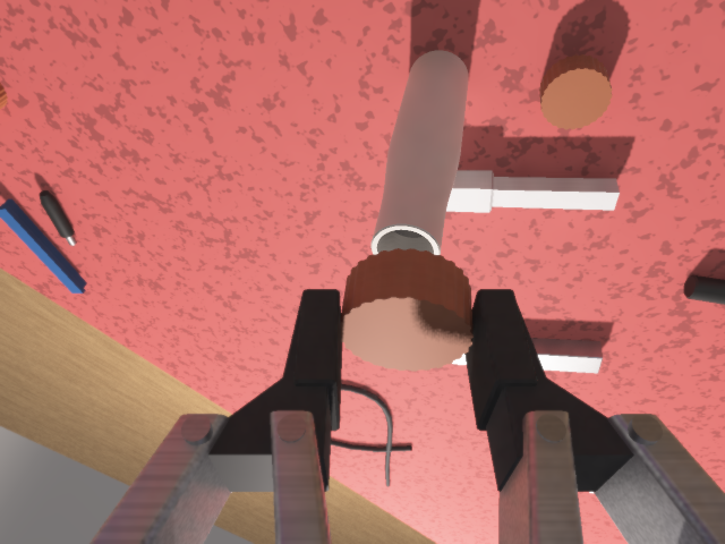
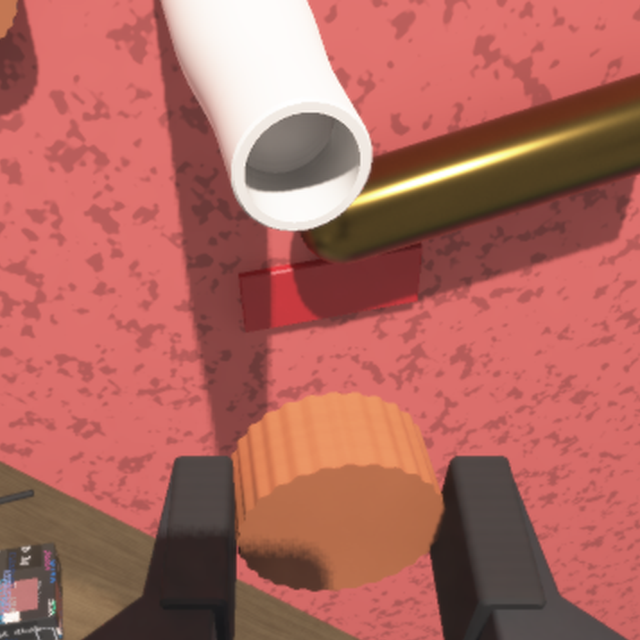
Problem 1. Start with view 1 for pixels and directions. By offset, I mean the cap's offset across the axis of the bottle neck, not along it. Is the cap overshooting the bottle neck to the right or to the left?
right
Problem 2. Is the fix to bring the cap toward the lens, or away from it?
Away from the lens, 25.3 mm.
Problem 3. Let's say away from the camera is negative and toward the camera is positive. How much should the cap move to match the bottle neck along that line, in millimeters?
-25.3 mm
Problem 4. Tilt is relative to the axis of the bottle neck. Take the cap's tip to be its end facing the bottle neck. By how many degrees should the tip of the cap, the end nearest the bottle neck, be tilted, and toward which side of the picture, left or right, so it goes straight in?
5.2° to the right
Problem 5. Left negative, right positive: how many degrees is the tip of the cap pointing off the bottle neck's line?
-5.2°
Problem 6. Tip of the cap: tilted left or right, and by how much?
Left by 5.2°
